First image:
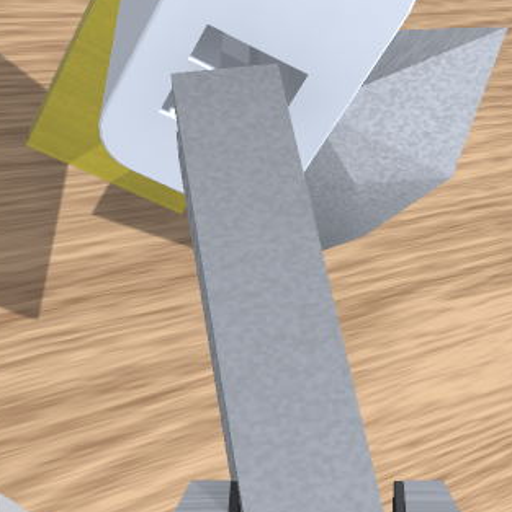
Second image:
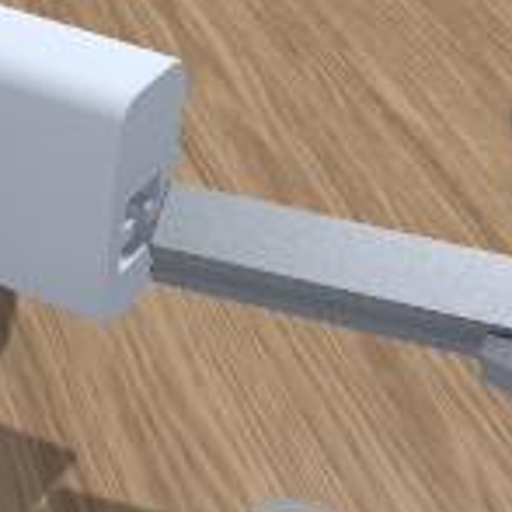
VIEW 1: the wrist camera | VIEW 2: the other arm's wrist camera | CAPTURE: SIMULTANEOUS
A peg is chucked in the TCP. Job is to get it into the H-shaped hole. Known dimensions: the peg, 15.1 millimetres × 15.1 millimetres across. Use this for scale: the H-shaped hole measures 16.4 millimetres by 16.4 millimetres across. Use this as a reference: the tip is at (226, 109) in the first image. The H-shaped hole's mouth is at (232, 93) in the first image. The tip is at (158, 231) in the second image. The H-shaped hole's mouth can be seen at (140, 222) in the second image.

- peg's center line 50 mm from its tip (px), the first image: (276, 362)
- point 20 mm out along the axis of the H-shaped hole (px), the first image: (227, 173)
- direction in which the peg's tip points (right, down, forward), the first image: [-0.16, -0.80, 0.57]
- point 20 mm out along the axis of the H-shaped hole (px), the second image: (225, 252)
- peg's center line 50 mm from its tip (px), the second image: (391, 285)
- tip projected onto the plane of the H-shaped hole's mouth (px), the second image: (138, 224)
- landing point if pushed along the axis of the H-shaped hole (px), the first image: (227, 91)
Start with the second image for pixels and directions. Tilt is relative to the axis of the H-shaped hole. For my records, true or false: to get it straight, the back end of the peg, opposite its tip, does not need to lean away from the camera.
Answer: True
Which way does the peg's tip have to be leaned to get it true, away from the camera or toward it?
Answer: Away
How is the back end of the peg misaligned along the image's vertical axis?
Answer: Tilted up
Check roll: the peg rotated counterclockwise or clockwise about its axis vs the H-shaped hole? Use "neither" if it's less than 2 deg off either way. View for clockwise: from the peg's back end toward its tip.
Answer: counterclockwise
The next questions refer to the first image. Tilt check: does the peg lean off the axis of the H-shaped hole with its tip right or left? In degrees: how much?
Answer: left, 10 deg
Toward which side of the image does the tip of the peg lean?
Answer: Left
